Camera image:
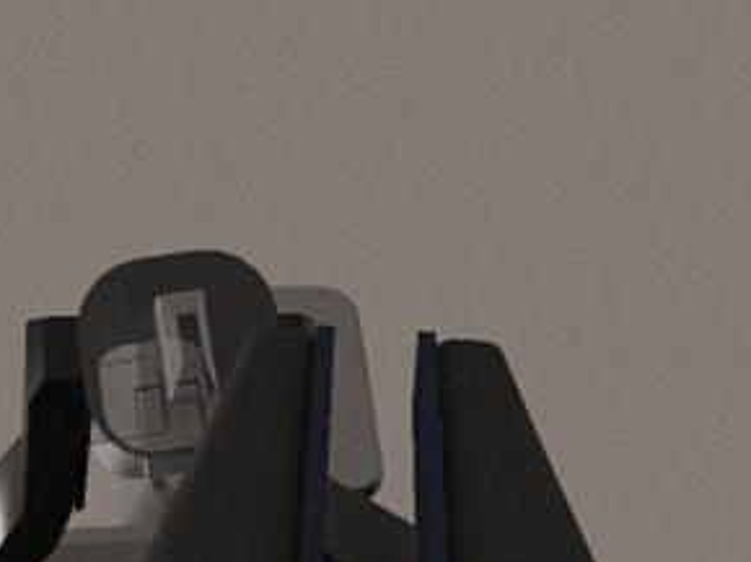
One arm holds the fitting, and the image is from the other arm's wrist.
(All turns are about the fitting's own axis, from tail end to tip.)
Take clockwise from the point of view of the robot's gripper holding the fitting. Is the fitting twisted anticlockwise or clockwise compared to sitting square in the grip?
clockwise
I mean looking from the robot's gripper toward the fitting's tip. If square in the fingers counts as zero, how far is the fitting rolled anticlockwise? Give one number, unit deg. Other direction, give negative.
-7
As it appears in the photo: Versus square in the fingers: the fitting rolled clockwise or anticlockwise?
anticlockwise
